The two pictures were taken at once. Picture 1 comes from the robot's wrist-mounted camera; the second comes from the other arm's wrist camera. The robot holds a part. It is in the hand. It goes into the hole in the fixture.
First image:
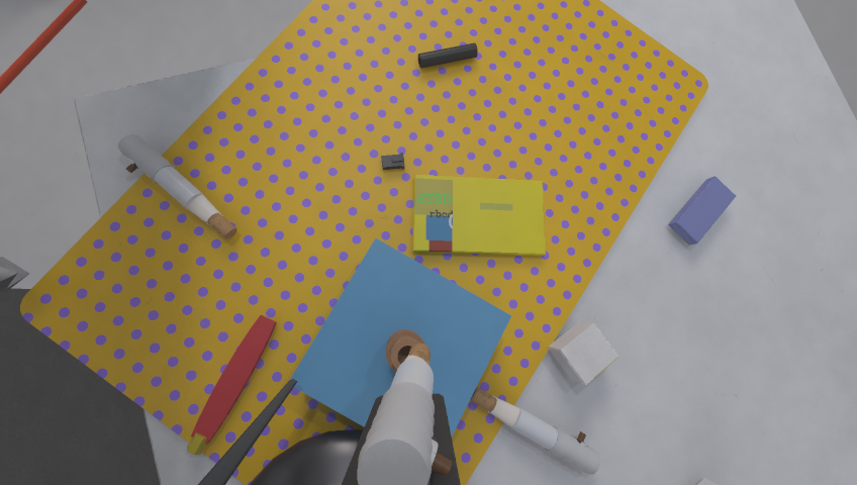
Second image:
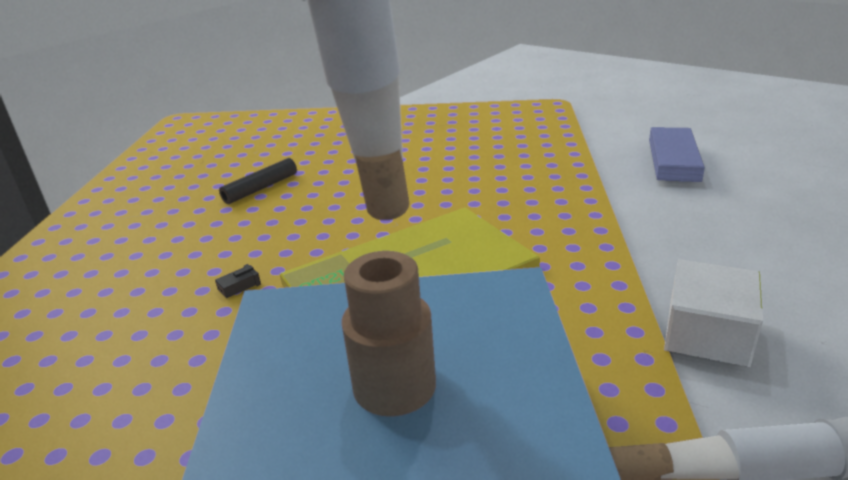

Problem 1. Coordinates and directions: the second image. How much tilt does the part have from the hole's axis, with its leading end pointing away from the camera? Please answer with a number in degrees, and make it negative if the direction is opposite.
11
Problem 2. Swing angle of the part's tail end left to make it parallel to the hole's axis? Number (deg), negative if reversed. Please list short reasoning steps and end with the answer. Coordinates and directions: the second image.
Leading end at [388, 207]
30 mm back along its center line: [362, 71]
If it were straight, that would be at [372, 58]
The difference has a component of 11.6 px left
At about 5.77 px/mm, that's 11.6 / 5.77 = 2.0 mm
Its tail end leans asin(2.0 / 30) = 4° that way, so its leading end points right
=> -4
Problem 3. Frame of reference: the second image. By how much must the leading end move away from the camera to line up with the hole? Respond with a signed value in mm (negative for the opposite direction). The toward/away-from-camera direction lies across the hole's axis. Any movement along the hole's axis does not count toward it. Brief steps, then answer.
Leading end at [388, 207], hole at [380, 269]
Gap along the axis ≈ 12.1 mm
Pushed straight in, it lands at [393, 257]
Its miss has a component of 10.8 px away from the camera
Scale that way ≈ 2.61 px/mm
Offset = 10.8 / 2.61 = 4.1 mm
=> -4.1
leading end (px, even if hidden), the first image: [420, 353]
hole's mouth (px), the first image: [407, 356]
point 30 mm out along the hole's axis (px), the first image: [412, 366]
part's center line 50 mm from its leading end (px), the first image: [409, 402]
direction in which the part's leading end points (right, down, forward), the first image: [0.04, 0.03, 1.00]
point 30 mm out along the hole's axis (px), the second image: [364, 132]
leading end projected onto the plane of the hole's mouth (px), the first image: [417, 350]
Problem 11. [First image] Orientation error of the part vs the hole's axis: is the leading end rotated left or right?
right
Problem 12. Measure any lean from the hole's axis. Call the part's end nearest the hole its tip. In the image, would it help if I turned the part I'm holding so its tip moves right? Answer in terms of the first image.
No
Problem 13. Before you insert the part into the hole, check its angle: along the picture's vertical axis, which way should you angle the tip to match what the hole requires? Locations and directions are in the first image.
Down
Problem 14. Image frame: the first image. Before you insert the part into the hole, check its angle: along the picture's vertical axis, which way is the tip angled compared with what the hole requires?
Up
